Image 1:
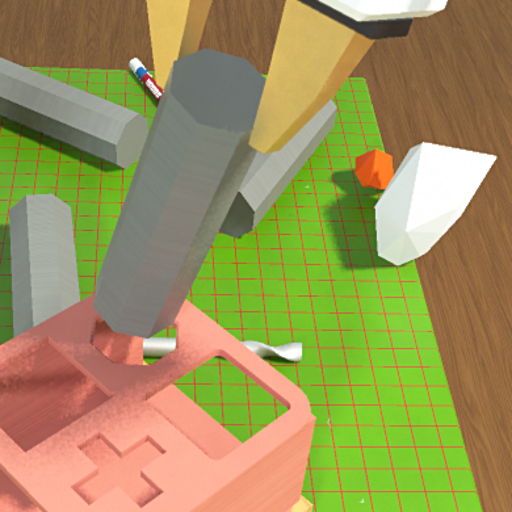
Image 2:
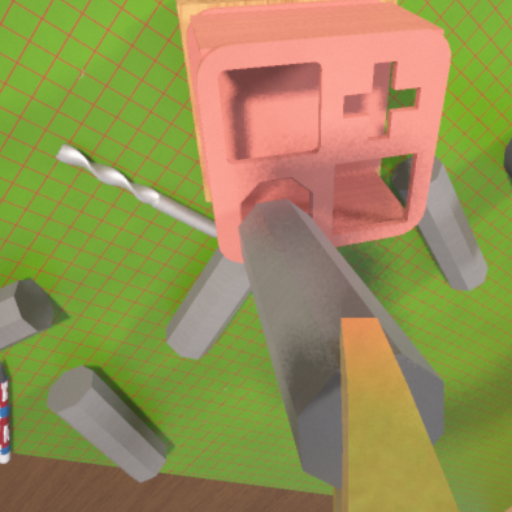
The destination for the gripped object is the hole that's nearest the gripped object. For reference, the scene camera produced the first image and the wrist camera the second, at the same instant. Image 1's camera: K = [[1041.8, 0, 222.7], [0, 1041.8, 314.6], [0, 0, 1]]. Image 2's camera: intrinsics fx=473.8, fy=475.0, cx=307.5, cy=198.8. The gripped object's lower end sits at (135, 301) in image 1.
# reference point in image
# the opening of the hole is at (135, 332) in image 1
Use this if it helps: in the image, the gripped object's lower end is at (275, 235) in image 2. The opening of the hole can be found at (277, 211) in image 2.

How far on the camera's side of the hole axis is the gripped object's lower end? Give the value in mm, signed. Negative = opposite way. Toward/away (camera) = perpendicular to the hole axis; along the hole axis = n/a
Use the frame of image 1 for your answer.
-6.1
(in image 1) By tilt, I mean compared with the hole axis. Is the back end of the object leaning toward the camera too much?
Yes
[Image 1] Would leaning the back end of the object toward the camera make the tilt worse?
Yes
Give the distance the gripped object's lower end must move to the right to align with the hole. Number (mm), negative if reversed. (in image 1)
0.1
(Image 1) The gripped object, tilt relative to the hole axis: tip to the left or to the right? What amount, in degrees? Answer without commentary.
12° left
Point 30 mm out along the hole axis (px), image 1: (135, 282)
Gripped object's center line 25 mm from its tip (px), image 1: (148, 268)
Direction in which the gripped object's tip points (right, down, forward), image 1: [-0.29, 0.52, 0.80]
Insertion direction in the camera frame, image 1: [-0.07, 0.72, 0.70]
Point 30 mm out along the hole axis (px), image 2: (291, 248)
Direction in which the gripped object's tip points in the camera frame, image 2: [-0.24, -0.26, 0.93]
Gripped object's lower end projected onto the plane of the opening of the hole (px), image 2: (270, 219)
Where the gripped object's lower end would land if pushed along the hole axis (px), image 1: (135, 322)
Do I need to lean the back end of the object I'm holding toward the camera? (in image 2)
No.
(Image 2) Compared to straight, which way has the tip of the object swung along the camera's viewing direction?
Away from the camera
